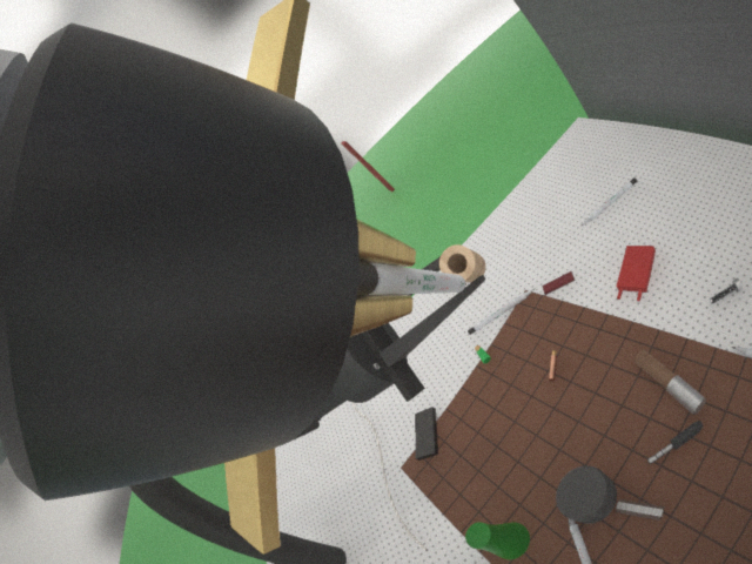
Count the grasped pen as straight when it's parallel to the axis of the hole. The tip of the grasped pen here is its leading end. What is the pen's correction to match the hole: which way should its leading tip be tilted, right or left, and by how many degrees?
Left, 3 degrees
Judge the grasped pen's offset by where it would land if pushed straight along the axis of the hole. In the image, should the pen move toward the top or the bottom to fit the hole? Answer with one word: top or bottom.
top
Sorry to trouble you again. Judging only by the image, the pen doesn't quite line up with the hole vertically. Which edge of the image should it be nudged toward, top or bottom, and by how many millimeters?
Top, 11 mm
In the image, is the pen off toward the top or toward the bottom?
Bottom
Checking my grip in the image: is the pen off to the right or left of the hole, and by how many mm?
Right, 5 mm
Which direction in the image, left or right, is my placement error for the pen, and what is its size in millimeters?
Right, 5 mm
